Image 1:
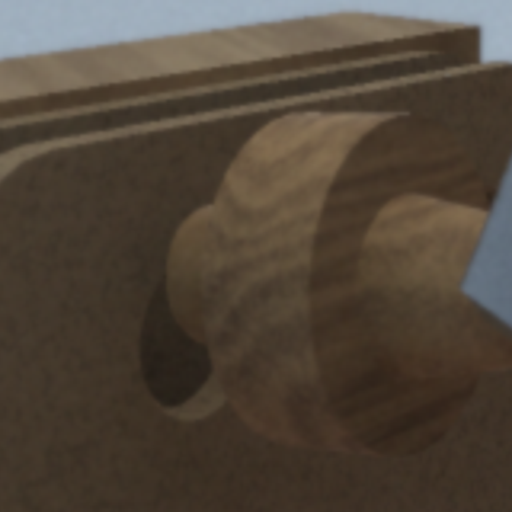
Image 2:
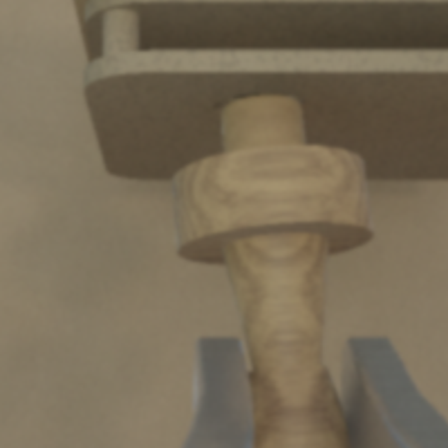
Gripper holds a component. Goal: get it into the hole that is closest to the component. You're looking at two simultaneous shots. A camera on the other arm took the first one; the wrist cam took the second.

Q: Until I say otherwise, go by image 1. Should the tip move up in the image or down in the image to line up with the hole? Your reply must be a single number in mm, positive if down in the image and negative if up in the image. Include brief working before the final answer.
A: Tip at (208, 275), hole at (198, 337)
Gap along the axis ≈ 1.9 mm
Pushed straight in, it lands at (192, 271)
Its miss has a component of 63.3 px up in the image
Scale that way ≈ 11.77 px/mm
Offset = 63.3 / 11.77 = 5.4 mm
Answer: 5.4

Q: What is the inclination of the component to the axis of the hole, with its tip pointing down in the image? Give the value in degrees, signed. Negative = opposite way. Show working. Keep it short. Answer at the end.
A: Tip at (208, 275)
20 mm back along its center line: (406, 287)
If it were straight, that would be at (397, 311)
The difference has a component of 25.7 px up in the image
At about 12.58 px/mm, that's 25.7 / 12.58 = 2.0 mm
Its tail end leans asin(2.0 / 20) = 6° that way, so its tip points down in the image
Answer: 6

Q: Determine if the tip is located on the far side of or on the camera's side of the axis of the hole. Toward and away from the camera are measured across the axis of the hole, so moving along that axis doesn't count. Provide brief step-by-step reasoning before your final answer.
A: Image 1: tip at (208, 275), hole at (198, 337)
Image 2: tip at (260, 108), hole at (260, 106)
Let g be the gap along the axis, d the offset away from image 1's camera, and s the offset downward in image 1
s ≈ -5.4 mm
In image 1 it looks -0.2 mm out along the axis: 0.76 g + 0.65 d + 0.01 s = -0.2
In image 2 it looks 0.0 mm across the axis (right is positive): 0.91 d - 0.41 s = 0.0
Solving: g = 1.9 mm, d = -2.4 mm
Answer: Camera's side
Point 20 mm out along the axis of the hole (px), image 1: (383, 377)
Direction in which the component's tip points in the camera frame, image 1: [-0.87, -0.10, 0.49]
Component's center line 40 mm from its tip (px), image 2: (290, 392)
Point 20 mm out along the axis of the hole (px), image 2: (263, 238)
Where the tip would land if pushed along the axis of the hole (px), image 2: (260, 96)
